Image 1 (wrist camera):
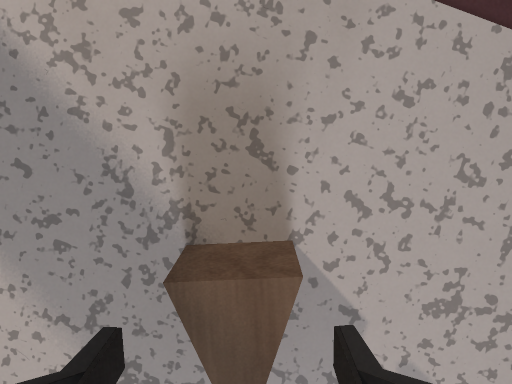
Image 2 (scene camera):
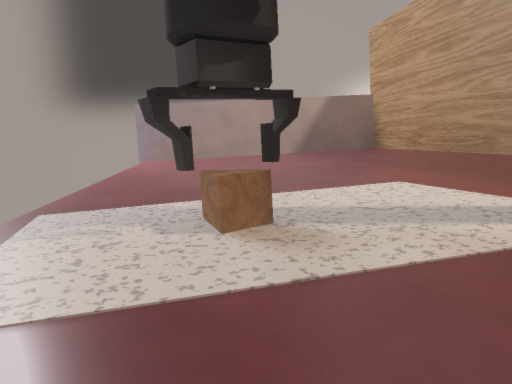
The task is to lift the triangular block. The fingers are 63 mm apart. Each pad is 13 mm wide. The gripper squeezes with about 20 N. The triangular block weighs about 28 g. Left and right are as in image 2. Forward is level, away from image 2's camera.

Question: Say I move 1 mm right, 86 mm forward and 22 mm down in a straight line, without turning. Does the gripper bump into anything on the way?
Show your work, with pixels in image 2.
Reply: Path of the gripper's tip: (231, 165) to (239, 184)
Height above the table: 41 mm to 18 mm
After 41 mm, a finger hits the triangular block at (203, 171).
Answer: Yes.
